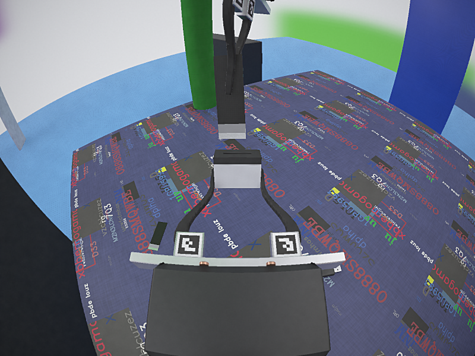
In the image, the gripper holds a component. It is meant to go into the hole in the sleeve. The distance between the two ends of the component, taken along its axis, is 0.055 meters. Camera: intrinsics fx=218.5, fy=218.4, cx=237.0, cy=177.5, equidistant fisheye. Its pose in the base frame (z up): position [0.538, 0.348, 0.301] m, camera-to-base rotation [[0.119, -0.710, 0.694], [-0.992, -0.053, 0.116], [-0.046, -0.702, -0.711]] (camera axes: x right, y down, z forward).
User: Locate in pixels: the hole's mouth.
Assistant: (237, 153)
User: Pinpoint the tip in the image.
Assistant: (232, 138)
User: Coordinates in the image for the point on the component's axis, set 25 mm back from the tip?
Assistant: (230, 101)
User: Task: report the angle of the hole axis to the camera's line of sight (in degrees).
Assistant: 69 deg
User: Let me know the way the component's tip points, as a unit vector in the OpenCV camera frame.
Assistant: [0.05, 0.90, 0.44]
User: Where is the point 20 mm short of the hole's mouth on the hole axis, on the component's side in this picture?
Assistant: (237, 124)
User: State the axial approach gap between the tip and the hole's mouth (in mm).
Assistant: 11.0 mm
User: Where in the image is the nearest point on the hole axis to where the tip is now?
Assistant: (237, 137)
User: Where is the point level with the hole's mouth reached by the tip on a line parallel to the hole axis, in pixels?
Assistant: (232, 154)
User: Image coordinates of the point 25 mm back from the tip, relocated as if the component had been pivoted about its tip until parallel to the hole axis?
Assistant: (232, 101)
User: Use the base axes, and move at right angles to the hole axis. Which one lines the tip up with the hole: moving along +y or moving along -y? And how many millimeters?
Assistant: -y, 3.1 mm
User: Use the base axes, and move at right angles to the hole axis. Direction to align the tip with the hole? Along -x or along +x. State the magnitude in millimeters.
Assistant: +x, 1.7 mm
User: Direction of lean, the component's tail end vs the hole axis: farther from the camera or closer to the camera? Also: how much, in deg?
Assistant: farther, 1 deg
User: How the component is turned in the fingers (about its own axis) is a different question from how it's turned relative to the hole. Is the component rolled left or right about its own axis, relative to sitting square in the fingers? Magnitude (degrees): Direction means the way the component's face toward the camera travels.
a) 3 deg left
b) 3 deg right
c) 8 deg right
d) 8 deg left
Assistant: c
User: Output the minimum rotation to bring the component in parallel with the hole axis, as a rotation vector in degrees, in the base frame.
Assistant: [3, -1, -1]
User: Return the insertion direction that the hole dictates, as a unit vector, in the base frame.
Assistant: [-0.31, 0.01, -0.95]
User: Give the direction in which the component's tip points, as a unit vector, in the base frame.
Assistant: [-0.33, -0.04, -0.94]
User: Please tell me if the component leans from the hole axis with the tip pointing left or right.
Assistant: right
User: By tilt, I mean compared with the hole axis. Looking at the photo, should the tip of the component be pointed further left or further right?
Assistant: It should be pointed further left.
